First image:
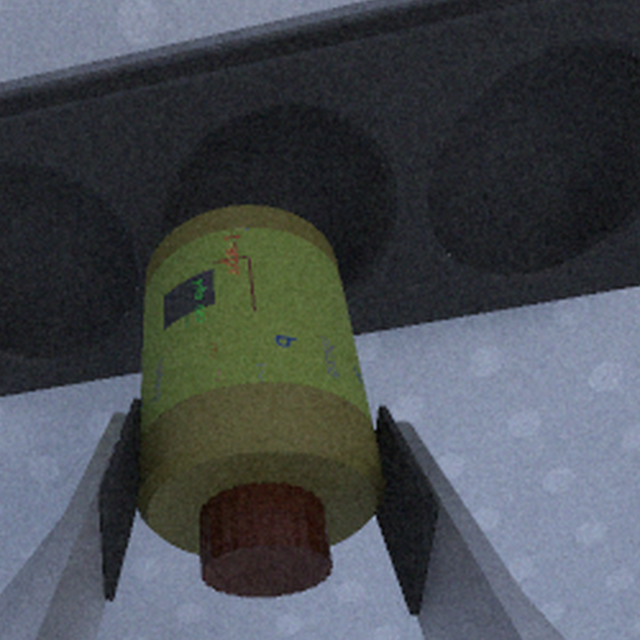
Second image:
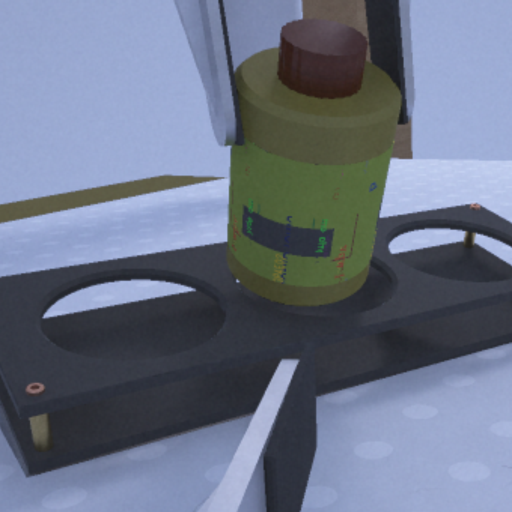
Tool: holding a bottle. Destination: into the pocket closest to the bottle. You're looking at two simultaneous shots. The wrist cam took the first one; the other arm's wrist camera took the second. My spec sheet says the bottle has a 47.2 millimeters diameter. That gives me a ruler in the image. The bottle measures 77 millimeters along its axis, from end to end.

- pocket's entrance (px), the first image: (278, 227)
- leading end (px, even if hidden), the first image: (240, 280)
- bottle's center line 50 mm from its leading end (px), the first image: (255, 447)
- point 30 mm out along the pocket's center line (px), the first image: (297, 289)
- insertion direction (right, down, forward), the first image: [-0.03, -0.66, 0.75]
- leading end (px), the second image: (297, 264)
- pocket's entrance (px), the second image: (315, 275)
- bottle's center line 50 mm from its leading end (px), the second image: (313, 128)
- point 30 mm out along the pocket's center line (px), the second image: (321, 195)
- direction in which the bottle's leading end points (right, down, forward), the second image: [-0.16, 0.71, 0.68]
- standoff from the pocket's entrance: 9.7 mm
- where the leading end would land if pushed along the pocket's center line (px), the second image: (296, 290)
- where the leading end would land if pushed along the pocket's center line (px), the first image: (236, 261)

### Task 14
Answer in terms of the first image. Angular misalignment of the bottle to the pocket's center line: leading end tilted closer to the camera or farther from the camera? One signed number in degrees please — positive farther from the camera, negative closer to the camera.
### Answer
-11

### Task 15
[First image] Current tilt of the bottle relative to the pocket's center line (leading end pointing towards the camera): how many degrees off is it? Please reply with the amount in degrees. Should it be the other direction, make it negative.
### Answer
11

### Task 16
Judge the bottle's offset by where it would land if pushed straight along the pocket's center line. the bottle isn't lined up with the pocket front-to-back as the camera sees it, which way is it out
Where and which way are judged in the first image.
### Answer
back, away from the camera

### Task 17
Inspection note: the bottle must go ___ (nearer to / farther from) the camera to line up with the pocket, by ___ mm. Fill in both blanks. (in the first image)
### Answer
Nearer to, 6.1 mm

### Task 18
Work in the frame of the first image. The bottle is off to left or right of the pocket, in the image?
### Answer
Left

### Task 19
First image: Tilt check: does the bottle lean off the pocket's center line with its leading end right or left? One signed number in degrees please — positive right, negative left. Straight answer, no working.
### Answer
4

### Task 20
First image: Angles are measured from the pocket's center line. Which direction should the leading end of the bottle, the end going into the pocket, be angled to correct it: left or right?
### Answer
left

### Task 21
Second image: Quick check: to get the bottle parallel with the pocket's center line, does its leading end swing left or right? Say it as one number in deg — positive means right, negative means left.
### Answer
3

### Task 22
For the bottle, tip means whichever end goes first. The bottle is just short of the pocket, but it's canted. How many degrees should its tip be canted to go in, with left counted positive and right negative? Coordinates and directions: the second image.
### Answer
-3°

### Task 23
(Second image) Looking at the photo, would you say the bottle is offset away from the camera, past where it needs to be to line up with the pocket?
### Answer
No

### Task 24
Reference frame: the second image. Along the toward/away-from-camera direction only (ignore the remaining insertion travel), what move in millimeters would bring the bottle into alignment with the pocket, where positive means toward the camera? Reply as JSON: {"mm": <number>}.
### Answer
{"mm": -12.2}
